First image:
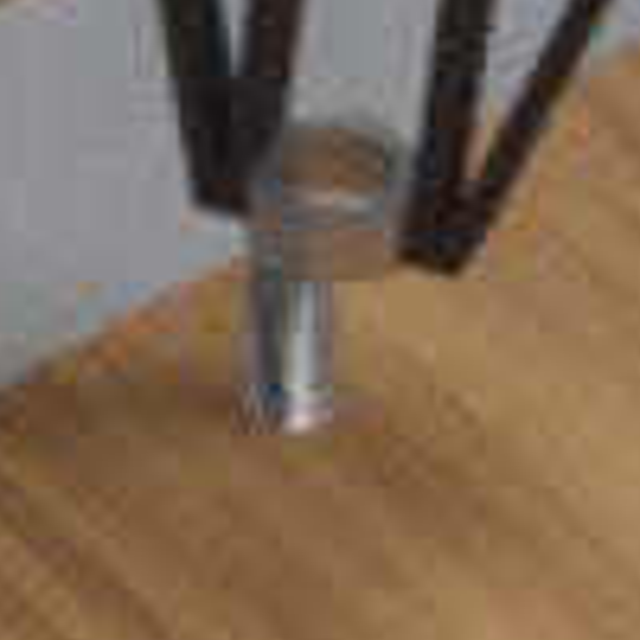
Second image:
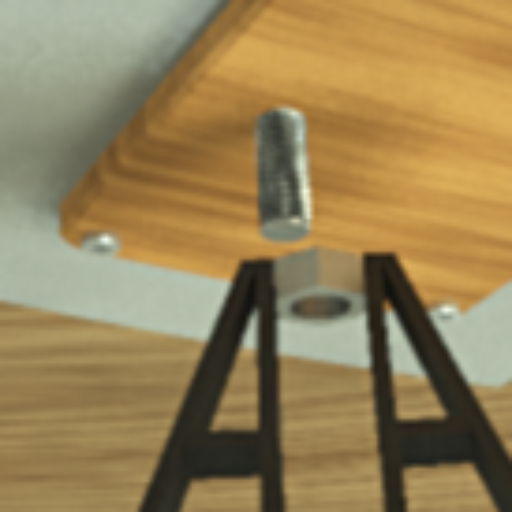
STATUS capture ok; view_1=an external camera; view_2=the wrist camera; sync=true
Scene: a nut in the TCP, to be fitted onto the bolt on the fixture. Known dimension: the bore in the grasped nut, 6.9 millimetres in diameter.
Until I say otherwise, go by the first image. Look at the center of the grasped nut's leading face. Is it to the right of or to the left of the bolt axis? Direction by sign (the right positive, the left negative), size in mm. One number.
2.7
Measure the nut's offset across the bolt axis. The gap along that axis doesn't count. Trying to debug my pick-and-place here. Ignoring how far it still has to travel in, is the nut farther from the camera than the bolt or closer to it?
Closer
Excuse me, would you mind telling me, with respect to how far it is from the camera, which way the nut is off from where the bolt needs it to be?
Too near the camera
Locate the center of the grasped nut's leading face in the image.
[338, 230]
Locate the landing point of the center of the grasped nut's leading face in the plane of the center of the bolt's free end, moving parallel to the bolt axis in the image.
[336, 270]
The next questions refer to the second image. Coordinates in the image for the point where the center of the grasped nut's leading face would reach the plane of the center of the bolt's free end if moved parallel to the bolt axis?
[316, 238]
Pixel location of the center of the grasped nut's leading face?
[318, 266]
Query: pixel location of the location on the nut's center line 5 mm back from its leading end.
[320, 306]
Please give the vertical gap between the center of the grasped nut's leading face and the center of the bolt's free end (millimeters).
3.5 mm
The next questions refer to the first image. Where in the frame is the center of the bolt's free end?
[294, 235]
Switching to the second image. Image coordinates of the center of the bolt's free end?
[285, 232]
